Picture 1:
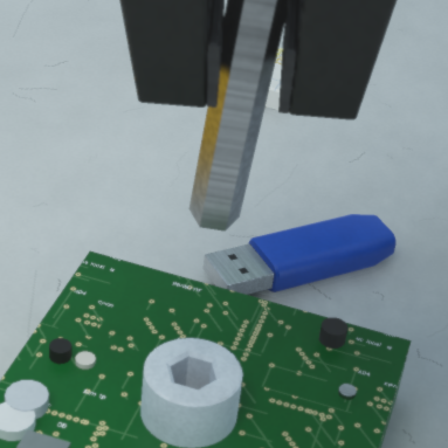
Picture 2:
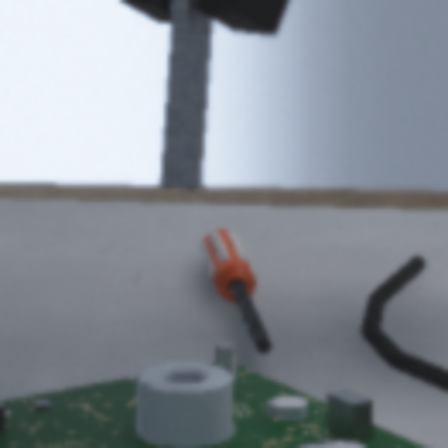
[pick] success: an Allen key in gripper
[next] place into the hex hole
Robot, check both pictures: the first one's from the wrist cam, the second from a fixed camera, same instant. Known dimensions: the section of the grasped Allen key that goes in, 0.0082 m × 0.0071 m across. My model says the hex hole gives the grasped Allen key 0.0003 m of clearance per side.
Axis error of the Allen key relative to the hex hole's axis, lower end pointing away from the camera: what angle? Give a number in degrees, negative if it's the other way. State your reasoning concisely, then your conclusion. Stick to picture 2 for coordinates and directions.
If it were straight, the Allen key would be seen about 79° from end-on
It's seen about 90° from end-on
Its top leans 90 - 79 = 11° away from the camera, so its lower end points towards the camera
So: -11

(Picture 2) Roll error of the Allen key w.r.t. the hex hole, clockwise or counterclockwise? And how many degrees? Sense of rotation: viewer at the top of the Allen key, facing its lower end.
15° counterclockwise

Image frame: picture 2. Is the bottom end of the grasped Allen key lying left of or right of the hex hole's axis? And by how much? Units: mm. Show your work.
Lower end at [180, 188], hex hole at [184, 375]
Gap along the axis ≈ 35.1 mm
Pushed straight in, it lands at [184, 373]
Its miss has a component of 0.6 px right
Scale that way ≈ 5.42 px/mm
Offset = 0.6 / 5.42 = 0.1 mm
So: 0.1 mm right

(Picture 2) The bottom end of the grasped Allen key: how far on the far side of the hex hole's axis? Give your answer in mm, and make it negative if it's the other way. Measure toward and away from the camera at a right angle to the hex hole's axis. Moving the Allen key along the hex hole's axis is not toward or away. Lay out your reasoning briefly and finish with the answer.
Picture 2: lower end at [180, 188], hex hole at [184, 375]
Picture 1: lower end at [213, 214], hex hole at [193, 369]
Let g be the gap along the axis, d the offset away from picture 2's camera, and s the offset to the right in picture 2
s ≈ 0.1 mm
In picture 2 it looks 33.9 mm out along the axis: 0.96 g + 0.29 d = 33.9
In picture 1 it looks 25.0 mm out along the axis: 0.73 g - 0.49 d - 0.48 s = 25.0
Solving: g = 35.0 mm, d = 1.0 mm
So: +1.0
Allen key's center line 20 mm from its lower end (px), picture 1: [232, 124]
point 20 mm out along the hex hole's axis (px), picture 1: [202, 284]
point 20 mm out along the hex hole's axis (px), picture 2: [181, 270]
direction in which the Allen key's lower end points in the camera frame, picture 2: [-0.07, 1.00, -0.03]
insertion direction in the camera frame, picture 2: [0.04, 0.99, 0.14]
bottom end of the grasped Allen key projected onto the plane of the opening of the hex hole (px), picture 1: [196, 373]

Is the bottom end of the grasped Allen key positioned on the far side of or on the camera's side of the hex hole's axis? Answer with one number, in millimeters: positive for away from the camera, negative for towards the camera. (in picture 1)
-0.8

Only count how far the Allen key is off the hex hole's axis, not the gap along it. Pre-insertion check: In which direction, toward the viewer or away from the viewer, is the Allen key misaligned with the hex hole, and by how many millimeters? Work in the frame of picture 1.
Toward the viewer, 0.8 mm
